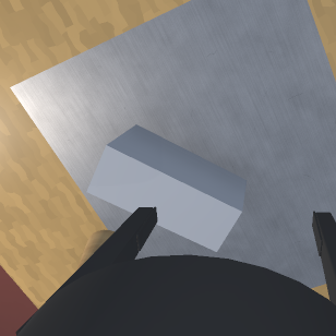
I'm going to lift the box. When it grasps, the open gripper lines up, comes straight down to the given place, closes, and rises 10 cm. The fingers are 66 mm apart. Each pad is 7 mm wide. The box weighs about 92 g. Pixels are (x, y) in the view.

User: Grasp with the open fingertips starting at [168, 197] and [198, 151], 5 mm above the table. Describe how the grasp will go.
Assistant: It's held firmly, and lifts cleanly.
